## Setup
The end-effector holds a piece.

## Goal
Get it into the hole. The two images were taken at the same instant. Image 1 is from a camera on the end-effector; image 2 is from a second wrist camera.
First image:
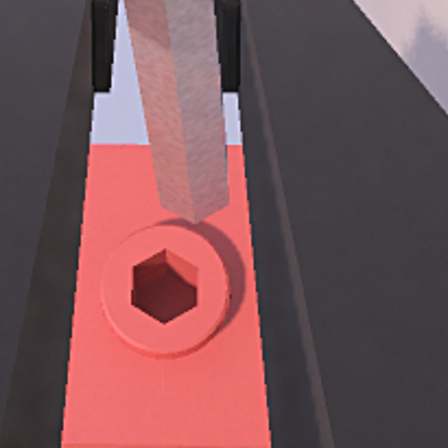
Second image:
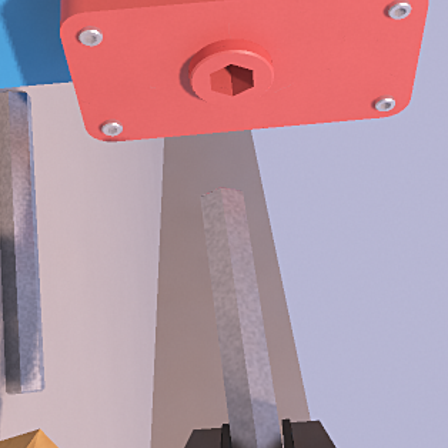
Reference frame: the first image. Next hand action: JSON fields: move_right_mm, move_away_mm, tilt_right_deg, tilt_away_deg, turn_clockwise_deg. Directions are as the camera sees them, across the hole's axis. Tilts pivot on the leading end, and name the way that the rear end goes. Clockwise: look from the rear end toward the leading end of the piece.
{"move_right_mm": -4.3, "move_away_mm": -3.3, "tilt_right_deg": 2, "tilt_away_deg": -4, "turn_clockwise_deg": 1}
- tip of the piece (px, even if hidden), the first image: (194, 188)
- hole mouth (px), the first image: (164, 286)
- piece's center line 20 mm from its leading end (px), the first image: (184, 103)
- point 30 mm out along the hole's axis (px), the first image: (156, 201)
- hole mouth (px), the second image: (232, 80)
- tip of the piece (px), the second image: (221, 197)
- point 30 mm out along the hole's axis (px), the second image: (246, 212)
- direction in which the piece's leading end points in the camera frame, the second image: [-0.13, -0.84, 0.53]
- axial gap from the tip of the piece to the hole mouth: 24 mm
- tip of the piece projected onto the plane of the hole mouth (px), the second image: (212, 94)
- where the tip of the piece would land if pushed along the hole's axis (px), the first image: (197, 257)
